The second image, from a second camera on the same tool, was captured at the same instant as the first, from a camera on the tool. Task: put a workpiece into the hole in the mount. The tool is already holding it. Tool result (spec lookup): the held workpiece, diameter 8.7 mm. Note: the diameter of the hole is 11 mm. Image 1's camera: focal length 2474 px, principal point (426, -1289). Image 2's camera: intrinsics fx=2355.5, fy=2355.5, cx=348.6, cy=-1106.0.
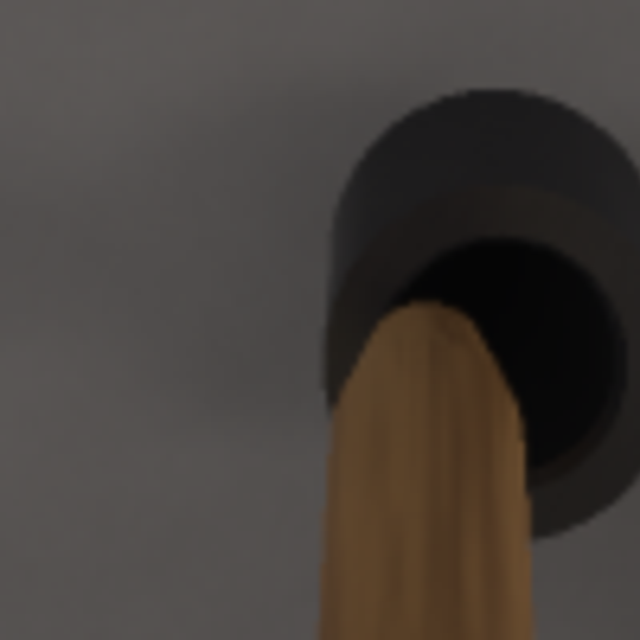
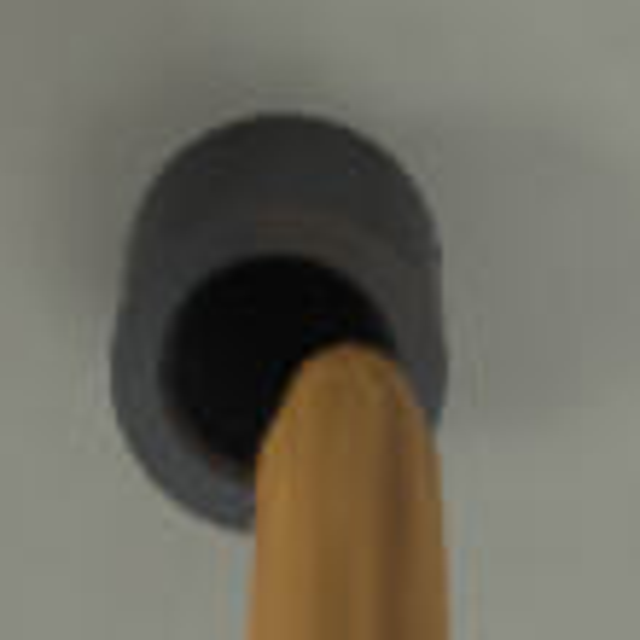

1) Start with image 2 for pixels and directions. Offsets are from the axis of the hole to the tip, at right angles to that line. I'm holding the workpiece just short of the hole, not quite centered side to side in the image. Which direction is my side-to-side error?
Rightward.

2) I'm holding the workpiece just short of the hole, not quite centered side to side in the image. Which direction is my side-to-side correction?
Leftward.

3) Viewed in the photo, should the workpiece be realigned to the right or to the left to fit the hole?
Left

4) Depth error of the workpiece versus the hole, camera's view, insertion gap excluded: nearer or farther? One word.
farther

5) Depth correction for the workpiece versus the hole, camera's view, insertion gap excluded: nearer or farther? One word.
nearer
